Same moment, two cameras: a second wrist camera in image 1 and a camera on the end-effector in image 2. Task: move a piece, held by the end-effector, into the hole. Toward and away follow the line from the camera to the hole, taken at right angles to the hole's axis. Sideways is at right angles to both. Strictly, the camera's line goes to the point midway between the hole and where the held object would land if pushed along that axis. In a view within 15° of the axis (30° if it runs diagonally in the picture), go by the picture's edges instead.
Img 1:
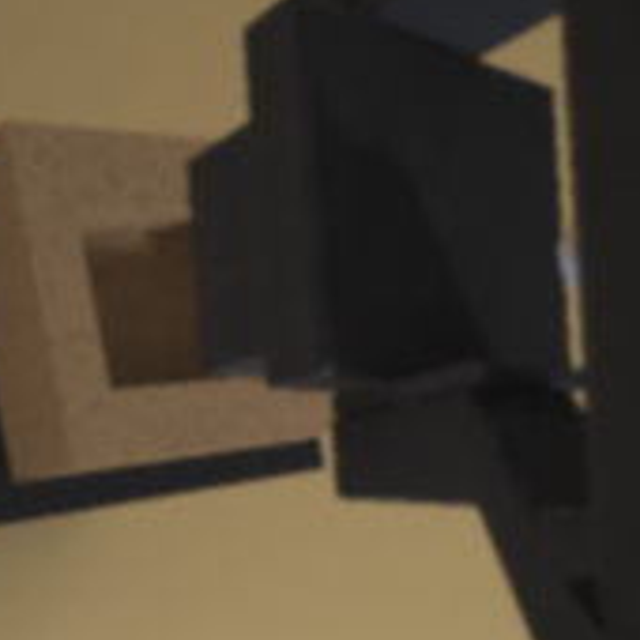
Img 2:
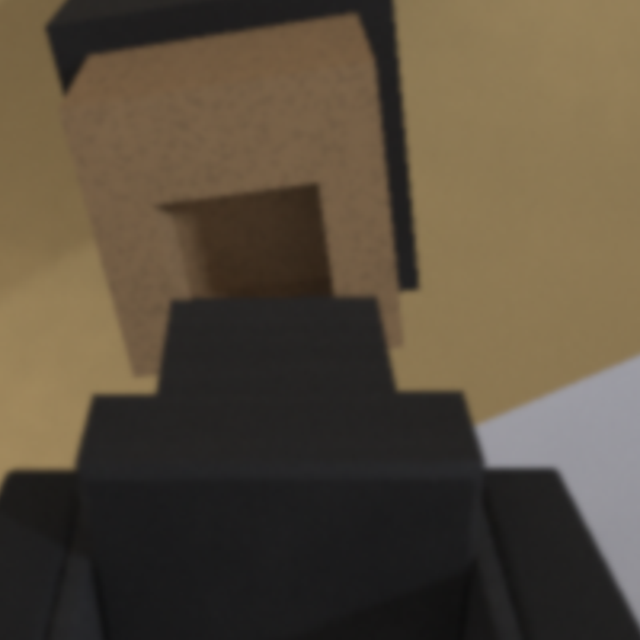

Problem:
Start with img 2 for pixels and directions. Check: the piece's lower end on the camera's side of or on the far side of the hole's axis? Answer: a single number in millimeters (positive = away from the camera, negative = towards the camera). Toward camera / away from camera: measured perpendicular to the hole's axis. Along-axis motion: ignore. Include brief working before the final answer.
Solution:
Img 2: leading end at (275,372), hole at (248,264)
Img 1: leading end at (281,282), hole at (178,295)
Let g be the gap along the axis, d the offset away from img 2's camera, and s the offset to the right in img 2
s ≈ 4.1 mm
In img 2 it looks 14.8 mm out along the axis: 0.54 g + 0.84 d - 0.02 s = 14.8
In img 1 it looks 13.0 mm out along the axis: 0.49 g - 0.76 d - 0.42 s = 13.0
Solving: g = 28.8 mm, d = -0.8 mm
=> -0.8

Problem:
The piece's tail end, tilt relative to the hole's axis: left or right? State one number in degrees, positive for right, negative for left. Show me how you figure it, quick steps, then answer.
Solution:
Leading end at (275,372)
30 mm back along its center line: (279,560)
If it were straight, that would be at (279,560)
The difference has a component of 0.0 px right
At about 9.45 px/mm, that's 0.0 / 9.45 = 0.0 mm
Its tail end leans asin(0.0 / 30) = 0° that way
=> 0

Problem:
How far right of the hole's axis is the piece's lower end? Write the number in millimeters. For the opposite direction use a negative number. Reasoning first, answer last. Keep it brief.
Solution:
Leading end at (275,372), hole at (248,264)
Gap along the axis ≈ 28.6 mm
Pushed straight in, it lands at (272,260)
Its miss has a component of 24.2 px right
Scale that way ≈ 5.91 px/mm
Offset = 24.2 / 5.91 = 4.1 mm
=> 4.1

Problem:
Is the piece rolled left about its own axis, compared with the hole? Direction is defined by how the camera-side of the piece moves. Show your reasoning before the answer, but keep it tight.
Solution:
Across its leading end, its midline runs from (186,373) to (364,371)
Matched to the hole, that would run from (188,382) to (363,362)
So it's rolled about 7° right
=> No

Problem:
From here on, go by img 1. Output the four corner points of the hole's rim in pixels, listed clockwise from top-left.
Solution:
(73,202), (239,209), (269,375), (110,390)

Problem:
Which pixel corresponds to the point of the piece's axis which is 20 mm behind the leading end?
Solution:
(369,246)

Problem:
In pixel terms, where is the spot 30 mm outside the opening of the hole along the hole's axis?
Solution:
(280,249)

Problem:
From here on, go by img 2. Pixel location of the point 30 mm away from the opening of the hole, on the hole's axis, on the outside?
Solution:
(245,383)

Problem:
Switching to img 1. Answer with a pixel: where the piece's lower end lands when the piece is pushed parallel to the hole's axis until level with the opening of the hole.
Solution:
(183,321)

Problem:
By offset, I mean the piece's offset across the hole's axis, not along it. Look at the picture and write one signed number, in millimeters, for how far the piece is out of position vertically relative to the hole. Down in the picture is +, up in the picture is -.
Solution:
+4.0 mm

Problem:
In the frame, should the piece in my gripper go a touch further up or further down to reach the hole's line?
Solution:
up
